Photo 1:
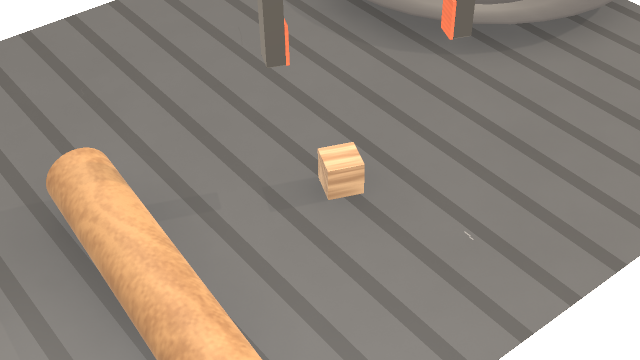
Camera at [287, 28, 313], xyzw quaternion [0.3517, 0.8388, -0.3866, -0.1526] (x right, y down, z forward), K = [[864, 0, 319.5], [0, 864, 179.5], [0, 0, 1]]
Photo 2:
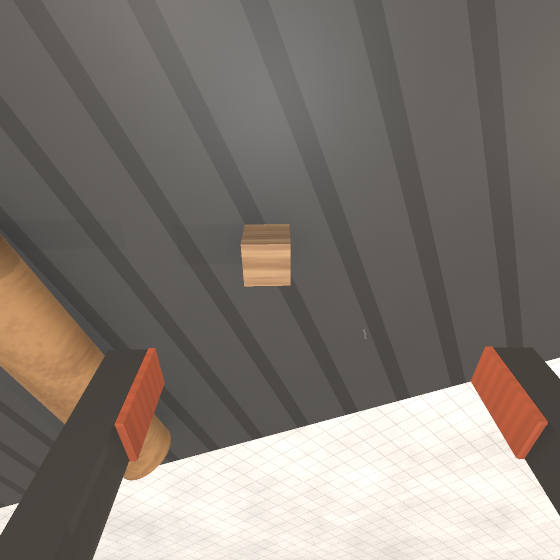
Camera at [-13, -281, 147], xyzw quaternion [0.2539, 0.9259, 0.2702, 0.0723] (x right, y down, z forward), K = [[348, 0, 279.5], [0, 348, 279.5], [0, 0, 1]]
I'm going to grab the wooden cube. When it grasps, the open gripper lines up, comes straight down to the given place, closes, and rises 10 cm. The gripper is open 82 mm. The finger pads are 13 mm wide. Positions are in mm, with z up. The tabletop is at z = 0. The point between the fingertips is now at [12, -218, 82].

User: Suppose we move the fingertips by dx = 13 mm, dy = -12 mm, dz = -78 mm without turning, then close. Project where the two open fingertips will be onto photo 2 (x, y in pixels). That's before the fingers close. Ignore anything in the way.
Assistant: [169, 228] and [355, 227]

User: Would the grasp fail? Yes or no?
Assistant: No

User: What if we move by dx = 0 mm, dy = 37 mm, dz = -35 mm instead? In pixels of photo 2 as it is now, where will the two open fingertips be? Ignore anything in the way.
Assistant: [249, 356] and [457, 355]

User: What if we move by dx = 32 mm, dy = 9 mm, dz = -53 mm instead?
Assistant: [152, 313] and [344, 312]

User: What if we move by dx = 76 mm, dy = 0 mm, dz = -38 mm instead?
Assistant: [44, 364] and [244, 363]

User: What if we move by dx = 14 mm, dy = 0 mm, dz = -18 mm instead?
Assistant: [142, 339] and [404, 338]
